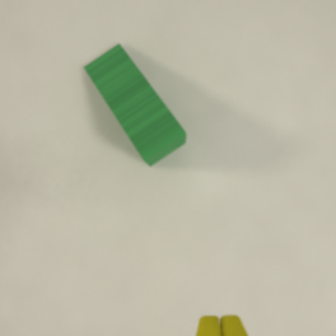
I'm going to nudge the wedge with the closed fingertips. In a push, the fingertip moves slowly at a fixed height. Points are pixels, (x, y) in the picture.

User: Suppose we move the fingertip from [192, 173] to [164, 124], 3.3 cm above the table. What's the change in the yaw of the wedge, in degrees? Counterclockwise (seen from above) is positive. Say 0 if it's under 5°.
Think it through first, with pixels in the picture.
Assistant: In the picture, it goes mostly up.
The center of mass is at [142, 115]. Projected to the push's height, it's at [139, 110].
The push's line passes right of the center of mass.
Pushing up, right of the center of mass, turns it counterclockwise.
Answer: 6
